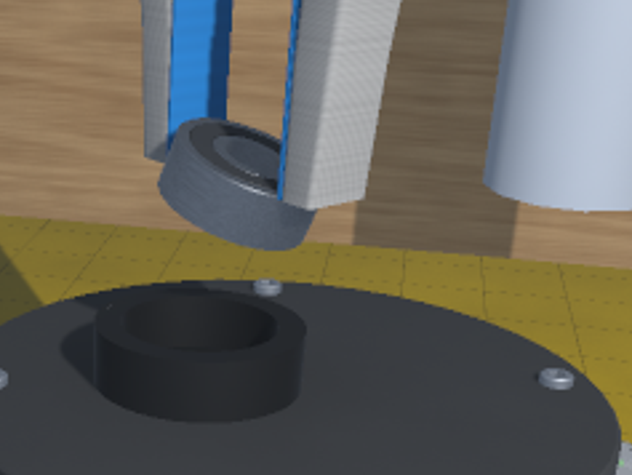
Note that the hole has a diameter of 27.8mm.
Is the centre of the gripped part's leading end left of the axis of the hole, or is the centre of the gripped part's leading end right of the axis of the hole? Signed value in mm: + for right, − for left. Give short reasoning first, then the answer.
Leading end at [231, 207], hole at [199, 322]
Gap along the axis ≈ 19.2 mm
Pushed straight in, it lands at [225, 313]
Its miss has a component of 24.5 px right
Scale that way ≈ 5.65 px/mm
Offset = 24.5 / 5.65 = 4.3 mm
=> 4.3
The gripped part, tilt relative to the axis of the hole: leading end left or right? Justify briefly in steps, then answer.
Leading end at [231, 207]
10 mm back along its center line: [253, 156]
If it were straight, that would be at [235, 149]
The difference has a component of 18.4 px right
At about 5.94 px/mm, that's 18.4 / 5.94 = 3.1 mm
Its back end leans asin(3.1 / 10) = 18° that way, so its leading end points left
=> left
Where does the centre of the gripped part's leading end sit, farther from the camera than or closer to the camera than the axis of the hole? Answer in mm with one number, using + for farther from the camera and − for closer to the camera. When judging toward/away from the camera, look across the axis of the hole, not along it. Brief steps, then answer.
Leading end at [231, 207], hole at [199, 322]
Gap along the axis ≈ 19.2 mm
Pushed straight in, it lands at [225, 313]
Its miss has a component of 10.8 px farther from the camera
Scale that way ≈ 1.94 px/mm
Offset = 10.8 / 1.94 = 5.6 mm
=> 5.6
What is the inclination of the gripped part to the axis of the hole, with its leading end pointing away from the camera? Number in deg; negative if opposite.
9
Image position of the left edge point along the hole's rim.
[121, 318]
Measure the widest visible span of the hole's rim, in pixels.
158 px
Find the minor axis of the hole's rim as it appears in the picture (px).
55 px
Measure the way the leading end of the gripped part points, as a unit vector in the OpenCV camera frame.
[-0.31, 0.76, 0.57]
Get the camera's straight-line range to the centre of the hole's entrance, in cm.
23.6 cm
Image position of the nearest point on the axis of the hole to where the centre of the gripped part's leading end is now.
[205, 215]
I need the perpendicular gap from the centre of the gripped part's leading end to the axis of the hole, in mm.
7.1 mm
